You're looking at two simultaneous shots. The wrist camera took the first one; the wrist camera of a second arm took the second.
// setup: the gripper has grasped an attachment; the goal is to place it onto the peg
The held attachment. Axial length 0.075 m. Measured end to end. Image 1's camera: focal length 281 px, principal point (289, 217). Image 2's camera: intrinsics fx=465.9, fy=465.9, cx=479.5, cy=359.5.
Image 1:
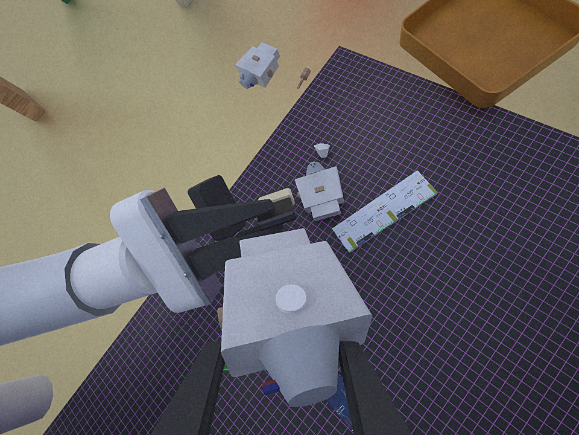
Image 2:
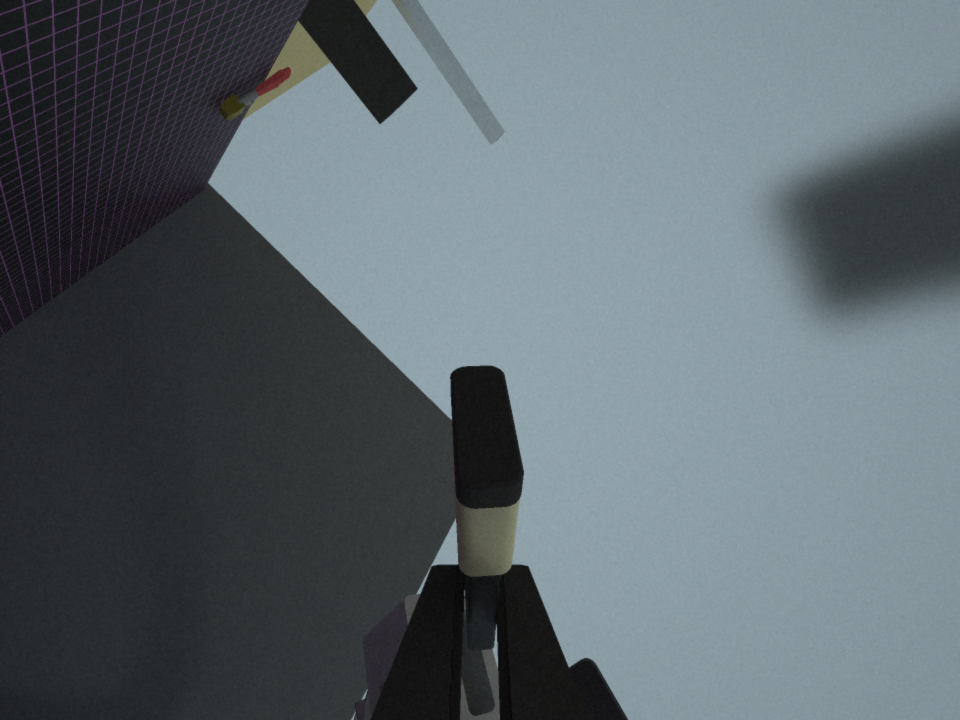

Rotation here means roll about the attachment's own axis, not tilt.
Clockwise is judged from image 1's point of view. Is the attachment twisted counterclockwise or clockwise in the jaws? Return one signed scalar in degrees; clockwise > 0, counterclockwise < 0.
-3
